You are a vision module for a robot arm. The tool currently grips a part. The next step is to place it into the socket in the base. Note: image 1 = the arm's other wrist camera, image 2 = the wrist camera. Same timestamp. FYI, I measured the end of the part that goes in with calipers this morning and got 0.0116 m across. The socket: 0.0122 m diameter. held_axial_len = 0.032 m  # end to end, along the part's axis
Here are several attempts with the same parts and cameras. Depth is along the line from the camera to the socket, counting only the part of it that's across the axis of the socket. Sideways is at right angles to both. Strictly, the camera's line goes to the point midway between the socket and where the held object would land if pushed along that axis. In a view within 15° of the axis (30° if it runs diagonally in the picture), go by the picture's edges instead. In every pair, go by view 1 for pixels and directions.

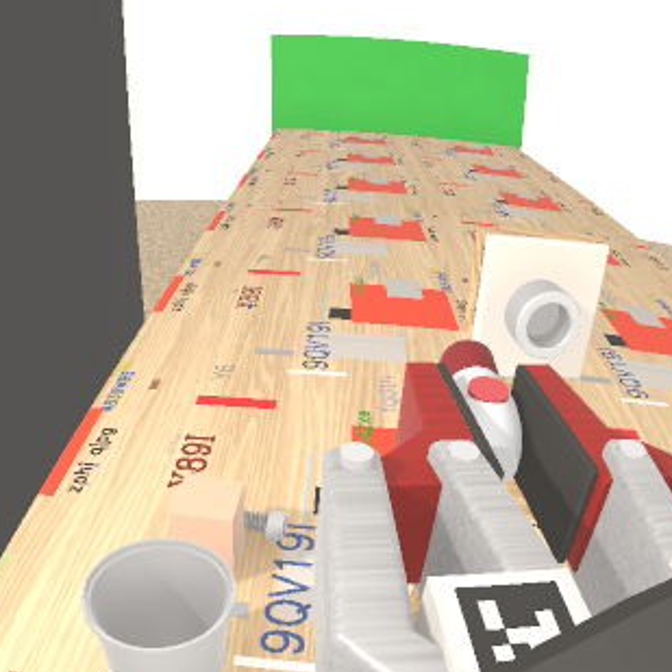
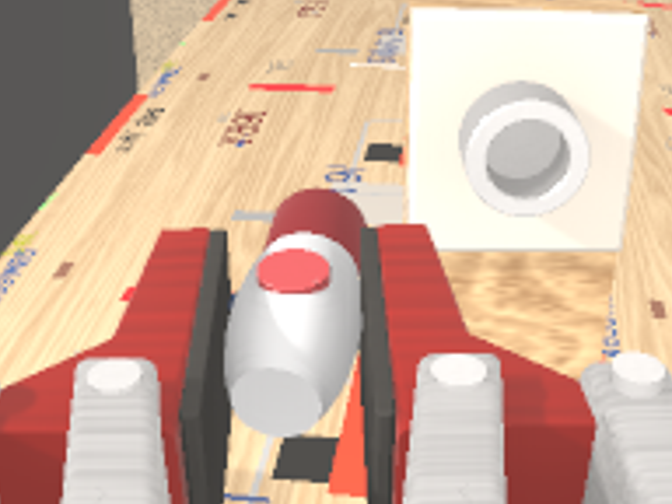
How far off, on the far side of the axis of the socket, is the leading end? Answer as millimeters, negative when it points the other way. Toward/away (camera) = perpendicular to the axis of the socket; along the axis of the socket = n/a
-22

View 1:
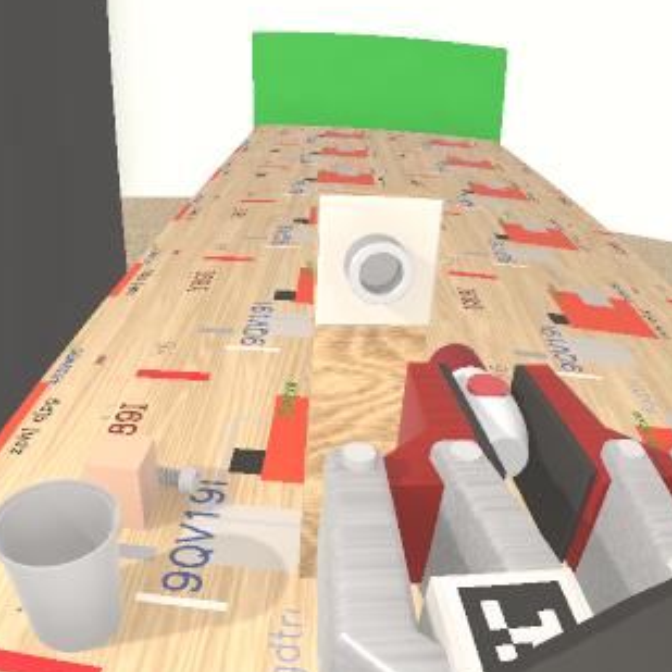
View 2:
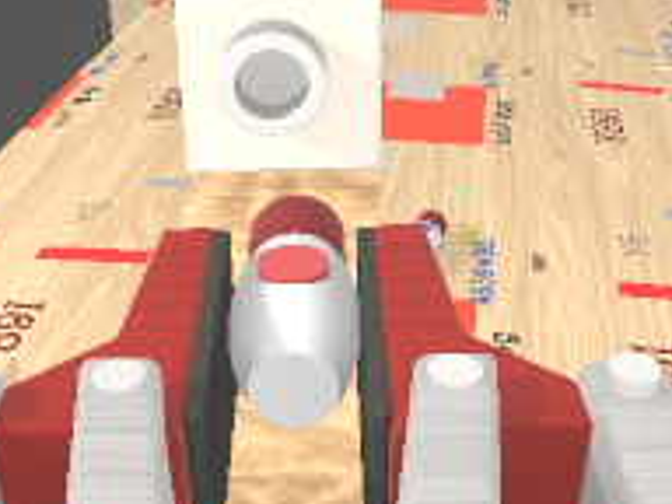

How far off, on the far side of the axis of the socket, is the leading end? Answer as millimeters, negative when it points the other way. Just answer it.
4

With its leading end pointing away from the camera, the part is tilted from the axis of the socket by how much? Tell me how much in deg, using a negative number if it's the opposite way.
0
